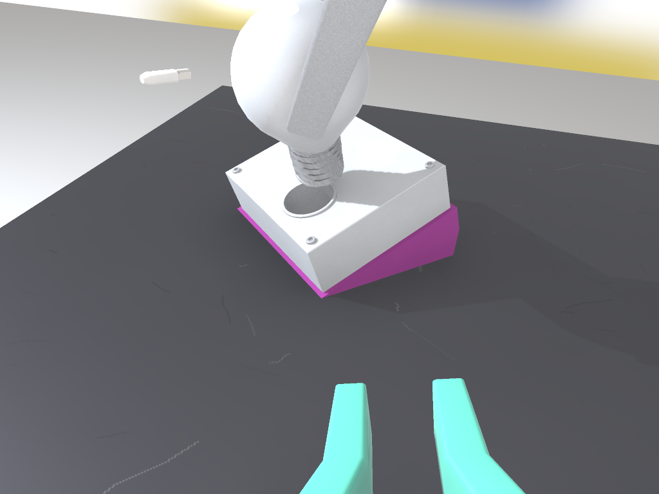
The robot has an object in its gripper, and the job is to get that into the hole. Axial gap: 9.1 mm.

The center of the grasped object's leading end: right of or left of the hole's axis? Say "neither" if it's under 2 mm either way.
Right
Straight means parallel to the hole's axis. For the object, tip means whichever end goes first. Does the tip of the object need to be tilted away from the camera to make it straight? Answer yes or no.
no
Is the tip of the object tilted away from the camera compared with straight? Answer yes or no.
yes
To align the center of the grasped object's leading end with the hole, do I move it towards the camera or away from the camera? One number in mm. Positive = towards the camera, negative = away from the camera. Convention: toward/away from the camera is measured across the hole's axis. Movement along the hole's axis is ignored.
7.2
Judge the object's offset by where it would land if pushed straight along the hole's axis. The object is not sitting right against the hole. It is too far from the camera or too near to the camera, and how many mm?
Too far from the camera, by 7.2 mm.
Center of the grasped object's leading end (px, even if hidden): (319, 169)
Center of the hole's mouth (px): (308, 197)
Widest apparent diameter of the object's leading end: 46 px
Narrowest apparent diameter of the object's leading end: 34 px
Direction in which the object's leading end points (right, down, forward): [0.12, 0.55, 0.83]
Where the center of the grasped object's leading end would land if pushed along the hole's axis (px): (324, 183)
